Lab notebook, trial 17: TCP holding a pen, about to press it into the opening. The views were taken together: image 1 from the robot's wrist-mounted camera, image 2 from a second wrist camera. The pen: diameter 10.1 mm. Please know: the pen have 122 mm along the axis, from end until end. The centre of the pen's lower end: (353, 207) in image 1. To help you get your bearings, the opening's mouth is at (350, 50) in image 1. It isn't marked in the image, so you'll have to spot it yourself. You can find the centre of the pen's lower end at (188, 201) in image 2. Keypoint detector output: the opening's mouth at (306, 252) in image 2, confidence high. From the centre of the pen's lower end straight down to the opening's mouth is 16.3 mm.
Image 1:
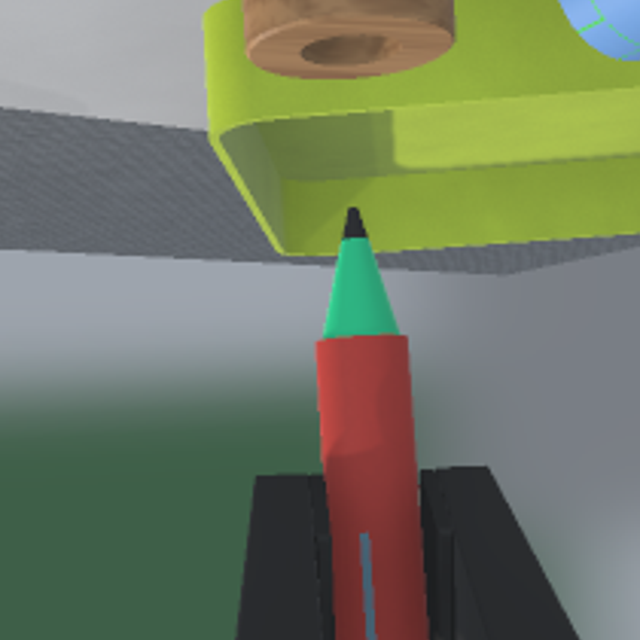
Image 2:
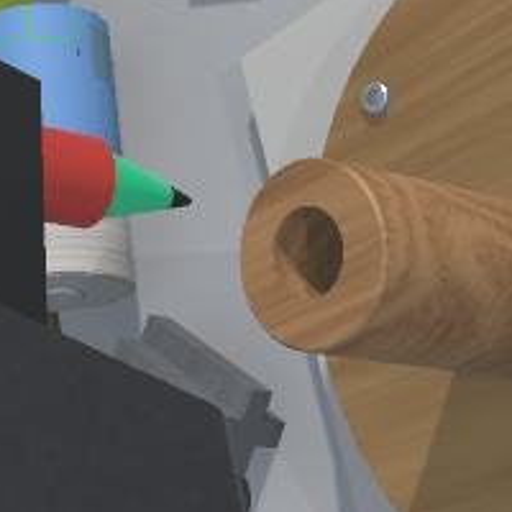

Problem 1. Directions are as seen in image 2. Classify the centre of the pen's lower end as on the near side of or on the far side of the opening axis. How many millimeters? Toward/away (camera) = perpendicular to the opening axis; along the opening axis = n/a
Far side, 3 mm
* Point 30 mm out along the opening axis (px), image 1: (368, 327)
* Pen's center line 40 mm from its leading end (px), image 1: (377, 579)
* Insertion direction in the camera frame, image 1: [-0.06, -0.99, 0.12]
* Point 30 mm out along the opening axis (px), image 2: (105, 217)
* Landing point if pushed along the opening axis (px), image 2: (291, 220)
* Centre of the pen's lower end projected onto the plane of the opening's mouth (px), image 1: (343, 63)
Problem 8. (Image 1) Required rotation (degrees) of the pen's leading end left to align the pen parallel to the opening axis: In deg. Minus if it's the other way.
0
